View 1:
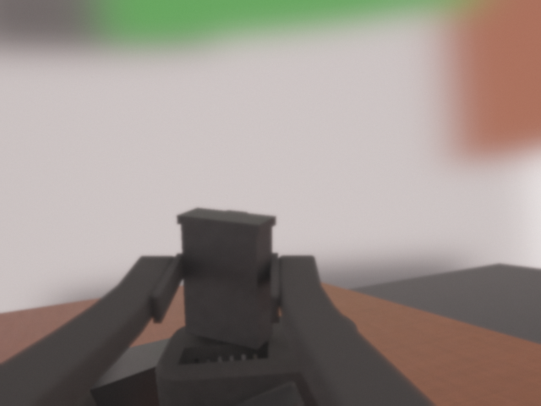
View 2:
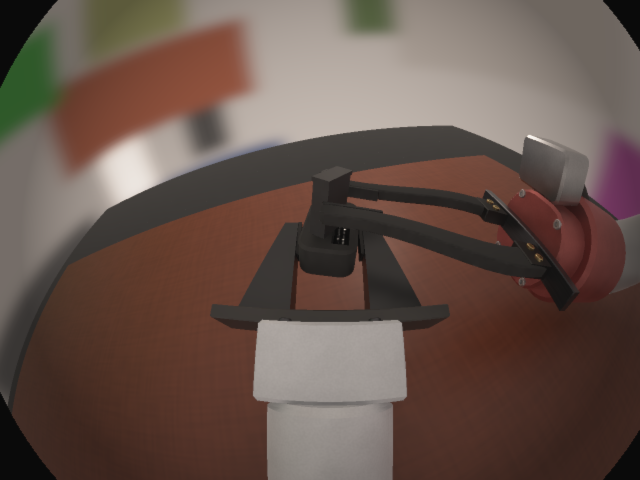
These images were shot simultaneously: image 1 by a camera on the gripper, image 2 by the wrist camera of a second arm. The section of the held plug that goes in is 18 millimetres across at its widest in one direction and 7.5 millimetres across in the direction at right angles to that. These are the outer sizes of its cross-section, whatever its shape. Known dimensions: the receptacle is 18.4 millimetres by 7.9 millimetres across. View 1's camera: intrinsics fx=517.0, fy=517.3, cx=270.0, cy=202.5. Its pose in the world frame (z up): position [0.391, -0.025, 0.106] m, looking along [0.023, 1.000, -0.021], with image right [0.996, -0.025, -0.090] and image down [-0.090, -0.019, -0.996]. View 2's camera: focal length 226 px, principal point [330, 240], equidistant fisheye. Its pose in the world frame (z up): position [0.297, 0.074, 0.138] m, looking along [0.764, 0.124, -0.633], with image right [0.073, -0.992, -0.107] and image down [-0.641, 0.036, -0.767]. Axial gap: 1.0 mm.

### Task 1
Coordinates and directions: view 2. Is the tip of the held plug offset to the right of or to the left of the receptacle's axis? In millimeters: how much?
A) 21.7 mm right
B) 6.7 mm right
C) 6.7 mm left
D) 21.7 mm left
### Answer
C
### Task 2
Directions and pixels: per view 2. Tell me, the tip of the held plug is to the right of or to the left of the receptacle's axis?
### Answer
Left
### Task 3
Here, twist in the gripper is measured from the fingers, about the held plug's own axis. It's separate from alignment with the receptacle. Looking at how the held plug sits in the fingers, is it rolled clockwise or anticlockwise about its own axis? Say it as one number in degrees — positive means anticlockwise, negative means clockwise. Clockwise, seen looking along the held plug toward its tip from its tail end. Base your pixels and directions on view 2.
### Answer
-25
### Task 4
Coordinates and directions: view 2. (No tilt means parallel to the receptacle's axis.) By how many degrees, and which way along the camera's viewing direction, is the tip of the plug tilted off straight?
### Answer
4° toward the camera
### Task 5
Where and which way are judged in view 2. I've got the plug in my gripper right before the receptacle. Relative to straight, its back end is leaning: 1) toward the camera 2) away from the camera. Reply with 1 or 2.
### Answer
2
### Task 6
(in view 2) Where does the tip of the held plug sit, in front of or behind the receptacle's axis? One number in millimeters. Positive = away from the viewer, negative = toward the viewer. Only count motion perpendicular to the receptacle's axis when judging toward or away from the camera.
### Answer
0.9
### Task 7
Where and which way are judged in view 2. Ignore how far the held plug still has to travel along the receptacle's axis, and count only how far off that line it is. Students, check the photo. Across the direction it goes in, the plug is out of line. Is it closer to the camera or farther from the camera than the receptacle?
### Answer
Farther
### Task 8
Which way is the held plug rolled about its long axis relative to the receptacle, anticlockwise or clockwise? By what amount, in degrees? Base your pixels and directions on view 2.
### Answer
25° clockwise
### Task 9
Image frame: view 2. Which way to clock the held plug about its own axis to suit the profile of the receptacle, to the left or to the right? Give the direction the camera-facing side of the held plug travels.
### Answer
Right
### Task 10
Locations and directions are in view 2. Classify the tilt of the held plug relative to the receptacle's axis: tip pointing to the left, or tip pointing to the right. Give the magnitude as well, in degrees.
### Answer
3° left
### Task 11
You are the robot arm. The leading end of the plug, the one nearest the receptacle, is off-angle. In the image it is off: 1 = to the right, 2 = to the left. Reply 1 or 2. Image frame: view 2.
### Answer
2
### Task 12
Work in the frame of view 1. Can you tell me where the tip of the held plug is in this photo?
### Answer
[229, 334]
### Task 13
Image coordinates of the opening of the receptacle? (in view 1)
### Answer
[224, 352]
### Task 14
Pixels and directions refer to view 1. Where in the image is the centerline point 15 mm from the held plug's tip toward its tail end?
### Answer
[227, 270]
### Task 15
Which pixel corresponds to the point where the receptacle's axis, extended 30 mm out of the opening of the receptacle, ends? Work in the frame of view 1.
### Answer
[209, 211]
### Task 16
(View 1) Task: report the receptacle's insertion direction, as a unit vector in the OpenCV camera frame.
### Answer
[0.09, 0.98, 0.16]
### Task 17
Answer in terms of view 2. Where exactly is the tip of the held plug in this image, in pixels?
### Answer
[327, 227]
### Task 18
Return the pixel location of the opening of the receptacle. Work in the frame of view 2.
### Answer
[341, 231]
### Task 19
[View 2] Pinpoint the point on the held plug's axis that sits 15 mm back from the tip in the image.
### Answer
[330, 199]
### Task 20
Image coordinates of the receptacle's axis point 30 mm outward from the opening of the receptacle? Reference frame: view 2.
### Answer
[346, 172]
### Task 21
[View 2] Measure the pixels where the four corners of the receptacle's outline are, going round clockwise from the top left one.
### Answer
[335, 219], [350, 221], [348, 245], [330, 243]
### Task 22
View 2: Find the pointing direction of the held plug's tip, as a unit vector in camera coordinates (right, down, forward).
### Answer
[-0.10, 0.81, 0.58]
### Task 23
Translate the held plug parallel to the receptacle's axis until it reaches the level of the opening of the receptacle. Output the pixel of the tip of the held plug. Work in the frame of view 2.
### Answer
[327, 229]
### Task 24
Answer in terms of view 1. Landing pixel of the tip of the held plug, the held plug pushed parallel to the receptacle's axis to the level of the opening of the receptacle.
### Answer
[229, 338]
